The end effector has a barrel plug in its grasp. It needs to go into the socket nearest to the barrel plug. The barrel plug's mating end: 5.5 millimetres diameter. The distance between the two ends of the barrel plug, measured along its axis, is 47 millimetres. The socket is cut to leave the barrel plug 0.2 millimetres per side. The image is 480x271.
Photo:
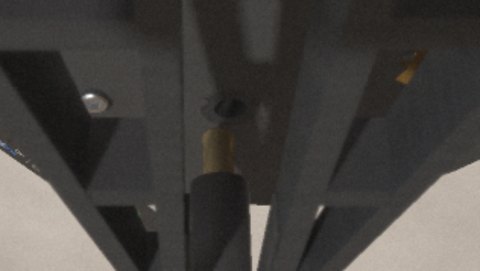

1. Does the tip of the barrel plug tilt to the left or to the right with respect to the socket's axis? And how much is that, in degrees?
0°
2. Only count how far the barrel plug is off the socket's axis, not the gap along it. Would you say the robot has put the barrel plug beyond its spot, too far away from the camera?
Yes
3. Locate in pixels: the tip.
[218, 132]
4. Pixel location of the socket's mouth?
[230, 108]
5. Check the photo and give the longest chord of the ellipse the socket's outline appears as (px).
32 px
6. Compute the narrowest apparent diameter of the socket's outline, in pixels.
19 px
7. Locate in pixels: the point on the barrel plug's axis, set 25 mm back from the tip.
[220, 260]
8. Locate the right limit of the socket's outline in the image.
[246, 107]
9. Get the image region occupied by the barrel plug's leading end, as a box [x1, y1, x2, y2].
[207, 126, 228, 138]
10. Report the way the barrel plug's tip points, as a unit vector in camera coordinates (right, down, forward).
[0.00, -0.95, 0.32]
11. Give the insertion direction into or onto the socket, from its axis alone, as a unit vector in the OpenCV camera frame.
[0.00, -0.95, 0.32]
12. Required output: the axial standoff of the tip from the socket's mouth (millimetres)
4 mm
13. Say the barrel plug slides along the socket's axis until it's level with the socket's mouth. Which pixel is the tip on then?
[217, 113]
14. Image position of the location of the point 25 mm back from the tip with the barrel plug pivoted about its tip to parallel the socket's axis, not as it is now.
[220, 260]
